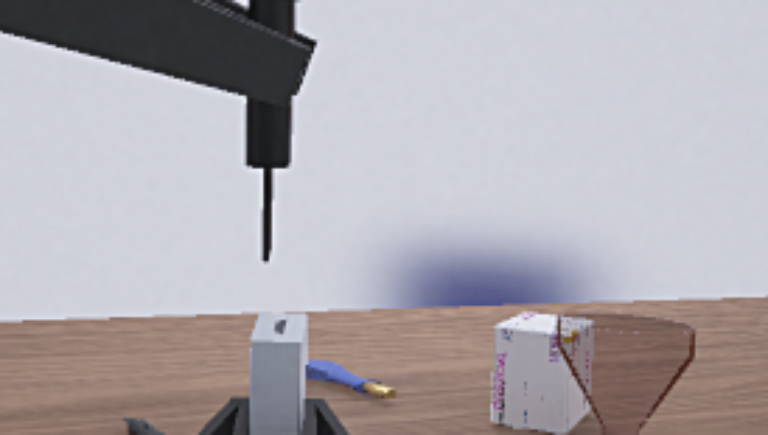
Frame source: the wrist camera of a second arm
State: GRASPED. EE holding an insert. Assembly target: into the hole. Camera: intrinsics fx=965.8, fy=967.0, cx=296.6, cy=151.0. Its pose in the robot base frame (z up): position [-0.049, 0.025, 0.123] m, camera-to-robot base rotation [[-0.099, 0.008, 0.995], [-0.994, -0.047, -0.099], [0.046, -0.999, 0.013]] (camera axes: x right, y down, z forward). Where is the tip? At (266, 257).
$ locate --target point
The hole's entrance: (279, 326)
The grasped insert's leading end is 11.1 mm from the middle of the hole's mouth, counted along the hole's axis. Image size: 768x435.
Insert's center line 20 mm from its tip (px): (269, 120)
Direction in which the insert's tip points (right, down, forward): [-0.03, 0.98, 0.18]
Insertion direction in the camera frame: [-0.02, 0.99, 0.14]
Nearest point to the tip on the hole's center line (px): (281, 253)
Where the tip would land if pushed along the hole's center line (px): (265, 331)

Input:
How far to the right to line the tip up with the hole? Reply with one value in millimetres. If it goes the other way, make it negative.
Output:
2.2

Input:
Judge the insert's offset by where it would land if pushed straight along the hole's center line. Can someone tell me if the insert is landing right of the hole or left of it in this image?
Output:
It's landing left of it.

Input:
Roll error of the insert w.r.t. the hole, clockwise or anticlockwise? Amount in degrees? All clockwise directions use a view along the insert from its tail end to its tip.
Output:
Can't tell exactly from this view: somewhere between 12 deg clockwise and 19 deg anticlockwise. A closer look or another angle would help.

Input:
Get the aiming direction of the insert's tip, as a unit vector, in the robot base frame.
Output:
[0.19, -0.04, -0.98]

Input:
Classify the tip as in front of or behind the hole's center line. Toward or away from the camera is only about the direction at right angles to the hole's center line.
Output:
In front

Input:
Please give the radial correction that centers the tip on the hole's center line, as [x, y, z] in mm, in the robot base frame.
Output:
[2.0, -2.3, 0.4]

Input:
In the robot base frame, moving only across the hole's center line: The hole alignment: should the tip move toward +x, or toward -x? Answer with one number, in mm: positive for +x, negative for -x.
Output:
2.0

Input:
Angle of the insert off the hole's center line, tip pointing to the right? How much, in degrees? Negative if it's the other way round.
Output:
0

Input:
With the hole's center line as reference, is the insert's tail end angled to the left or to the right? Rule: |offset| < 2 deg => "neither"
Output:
neither
